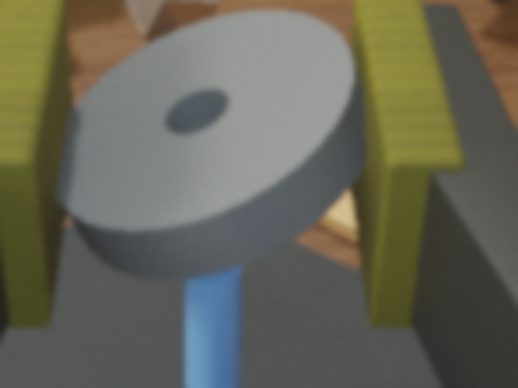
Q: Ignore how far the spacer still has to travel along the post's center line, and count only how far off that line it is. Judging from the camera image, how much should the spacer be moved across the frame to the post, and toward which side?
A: 1 mm toward the left
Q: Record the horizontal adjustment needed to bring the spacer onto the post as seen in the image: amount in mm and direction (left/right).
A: 1 mm left
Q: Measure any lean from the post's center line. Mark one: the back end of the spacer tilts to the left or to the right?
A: left
